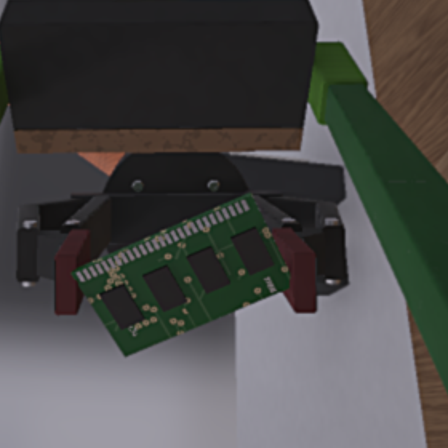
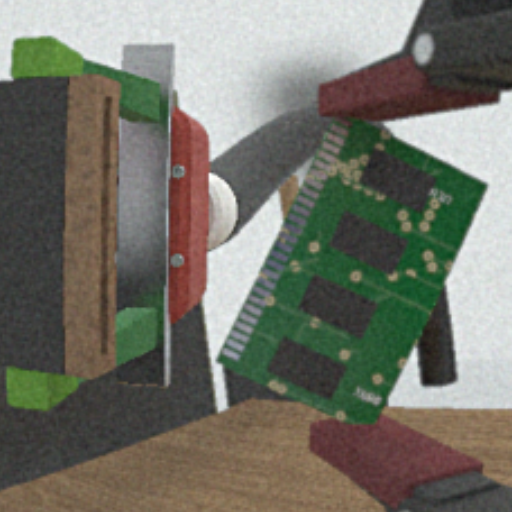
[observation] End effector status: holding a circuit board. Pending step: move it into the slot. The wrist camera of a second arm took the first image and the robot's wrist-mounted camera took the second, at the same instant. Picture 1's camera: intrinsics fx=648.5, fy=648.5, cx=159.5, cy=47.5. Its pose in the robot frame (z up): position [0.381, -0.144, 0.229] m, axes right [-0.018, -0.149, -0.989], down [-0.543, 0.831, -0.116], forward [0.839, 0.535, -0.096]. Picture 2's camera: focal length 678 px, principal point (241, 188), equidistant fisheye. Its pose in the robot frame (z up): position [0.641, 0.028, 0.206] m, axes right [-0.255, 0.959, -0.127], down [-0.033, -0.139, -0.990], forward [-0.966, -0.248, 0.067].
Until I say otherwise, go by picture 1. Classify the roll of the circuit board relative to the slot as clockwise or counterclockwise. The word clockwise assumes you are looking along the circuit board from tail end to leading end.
clockwise

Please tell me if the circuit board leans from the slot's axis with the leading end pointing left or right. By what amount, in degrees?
left, 25 deg

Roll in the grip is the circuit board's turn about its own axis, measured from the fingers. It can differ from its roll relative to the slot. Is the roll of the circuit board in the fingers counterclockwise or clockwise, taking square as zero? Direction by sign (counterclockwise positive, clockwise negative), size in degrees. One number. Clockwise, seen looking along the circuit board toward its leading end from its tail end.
-4

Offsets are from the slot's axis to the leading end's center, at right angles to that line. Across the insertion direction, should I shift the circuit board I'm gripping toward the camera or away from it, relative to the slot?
I should shift it toward the camera.

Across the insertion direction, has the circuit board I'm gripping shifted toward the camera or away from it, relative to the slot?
It has shifted away from the camera.

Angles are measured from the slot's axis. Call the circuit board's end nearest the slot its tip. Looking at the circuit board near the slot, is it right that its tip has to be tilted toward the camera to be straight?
Yes

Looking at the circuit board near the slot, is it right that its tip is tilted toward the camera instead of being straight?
No
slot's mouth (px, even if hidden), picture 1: (158, 135)
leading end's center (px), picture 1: (159, 233)
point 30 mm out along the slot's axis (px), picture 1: (159, 220)
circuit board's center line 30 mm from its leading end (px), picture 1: (202, 308)
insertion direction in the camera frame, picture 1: [0.00, -0.84, -0.54]
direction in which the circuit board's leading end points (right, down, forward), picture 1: [-0.42, -0.84, -0.33]
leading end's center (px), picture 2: (277, 234)
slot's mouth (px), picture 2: (104, 227)
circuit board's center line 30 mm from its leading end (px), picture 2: (409, 298)
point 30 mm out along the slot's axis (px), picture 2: (233, 231)
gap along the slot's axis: 4.0 cm
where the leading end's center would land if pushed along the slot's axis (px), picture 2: (95, 228)
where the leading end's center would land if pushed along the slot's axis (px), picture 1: (159, 123)

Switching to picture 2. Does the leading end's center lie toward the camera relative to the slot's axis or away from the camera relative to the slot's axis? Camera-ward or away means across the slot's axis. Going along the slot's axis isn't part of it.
toward
